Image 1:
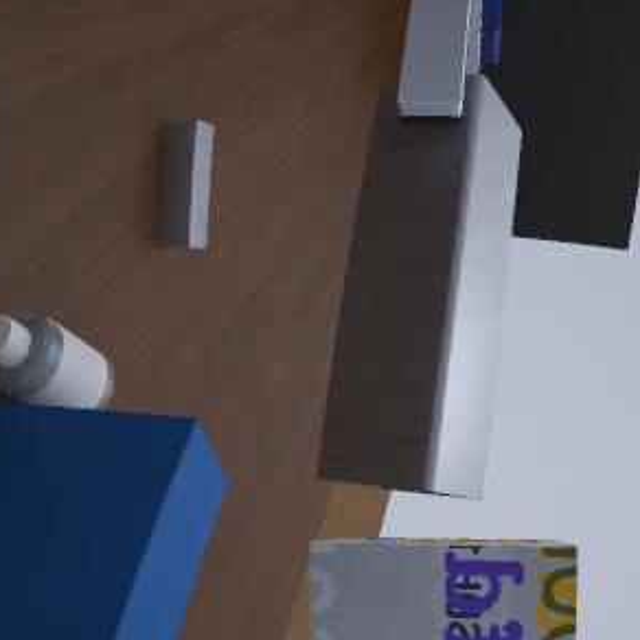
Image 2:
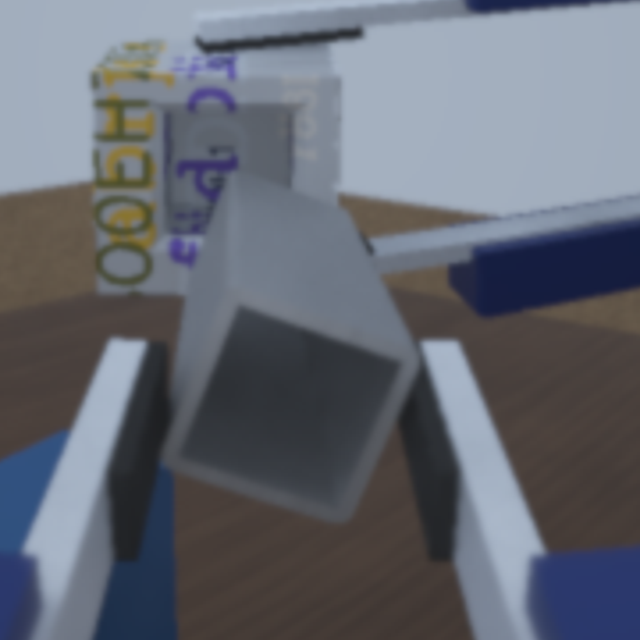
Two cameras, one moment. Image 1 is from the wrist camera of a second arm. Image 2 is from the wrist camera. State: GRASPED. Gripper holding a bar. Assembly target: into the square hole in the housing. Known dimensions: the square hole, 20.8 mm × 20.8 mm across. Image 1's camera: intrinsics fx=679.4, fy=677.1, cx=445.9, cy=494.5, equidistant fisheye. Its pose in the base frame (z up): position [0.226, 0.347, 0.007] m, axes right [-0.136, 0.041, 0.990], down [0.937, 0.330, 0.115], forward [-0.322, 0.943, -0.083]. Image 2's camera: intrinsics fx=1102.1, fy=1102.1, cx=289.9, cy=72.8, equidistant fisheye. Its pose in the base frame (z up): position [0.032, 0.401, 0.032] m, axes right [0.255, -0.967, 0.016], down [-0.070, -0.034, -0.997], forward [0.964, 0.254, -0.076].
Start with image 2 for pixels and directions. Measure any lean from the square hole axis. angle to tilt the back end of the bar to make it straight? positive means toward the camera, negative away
-6°
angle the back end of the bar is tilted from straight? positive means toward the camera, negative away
+6°
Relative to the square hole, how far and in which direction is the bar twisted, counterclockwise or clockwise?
It's twisted 21° clockwise.
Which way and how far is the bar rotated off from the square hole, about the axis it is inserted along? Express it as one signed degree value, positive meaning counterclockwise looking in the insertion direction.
-21°
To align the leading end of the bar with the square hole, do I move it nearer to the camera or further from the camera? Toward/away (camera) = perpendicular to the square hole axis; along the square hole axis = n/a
Nearer
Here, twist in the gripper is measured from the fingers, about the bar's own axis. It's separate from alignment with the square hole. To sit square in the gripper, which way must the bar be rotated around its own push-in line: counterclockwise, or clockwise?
It must be rotated counterclockwise, by 21 degrees.
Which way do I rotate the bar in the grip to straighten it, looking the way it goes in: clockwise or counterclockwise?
counterclockwise
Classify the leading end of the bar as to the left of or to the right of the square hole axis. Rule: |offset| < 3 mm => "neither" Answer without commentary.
Right
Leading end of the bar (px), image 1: [401, 489]
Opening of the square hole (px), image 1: [460, 540]
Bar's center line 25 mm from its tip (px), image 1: [421, 334]
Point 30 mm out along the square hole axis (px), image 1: [463, 361]
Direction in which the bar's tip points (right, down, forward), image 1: [-0.12, 0.99, -0.02]
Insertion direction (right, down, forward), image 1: [-0.02, 1.00, -0.05]
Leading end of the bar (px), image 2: [268, 248]
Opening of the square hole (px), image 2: [227, 178]
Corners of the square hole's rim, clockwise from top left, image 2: [162, 114], [293, 116], [291, 240], [163, 239]
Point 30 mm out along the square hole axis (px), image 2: [221, 240]
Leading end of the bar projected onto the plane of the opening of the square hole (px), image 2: [268, 232]
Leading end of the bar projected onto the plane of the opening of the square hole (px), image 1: [400, 540]
